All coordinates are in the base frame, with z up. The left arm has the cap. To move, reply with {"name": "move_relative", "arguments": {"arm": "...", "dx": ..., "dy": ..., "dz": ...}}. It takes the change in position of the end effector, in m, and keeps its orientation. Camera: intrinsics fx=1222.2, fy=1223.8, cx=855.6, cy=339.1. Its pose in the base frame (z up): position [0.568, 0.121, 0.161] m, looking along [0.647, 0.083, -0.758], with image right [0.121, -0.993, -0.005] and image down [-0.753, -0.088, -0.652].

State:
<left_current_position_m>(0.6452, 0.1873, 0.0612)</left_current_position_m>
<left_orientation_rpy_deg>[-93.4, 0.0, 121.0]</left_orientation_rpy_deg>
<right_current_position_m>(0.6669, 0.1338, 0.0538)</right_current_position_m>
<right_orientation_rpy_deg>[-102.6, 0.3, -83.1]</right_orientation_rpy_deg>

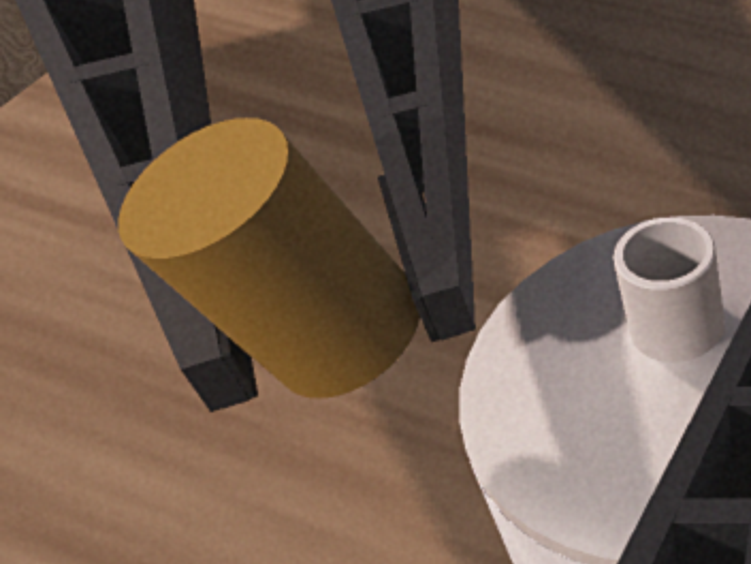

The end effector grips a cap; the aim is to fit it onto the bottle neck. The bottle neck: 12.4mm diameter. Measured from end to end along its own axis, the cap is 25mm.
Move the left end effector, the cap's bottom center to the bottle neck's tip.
{"name": "move_relative", "arguments": {"arm": "left", "dx": 0.0197, "dy": -0.0311, "dz": -0.0031}}
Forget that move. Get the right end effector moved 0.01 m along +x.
{"name": "move_relative", "arguments": {"arm": "right", "dx": 0.0100, "dy": 0.0000, "dz": 0.0000}}
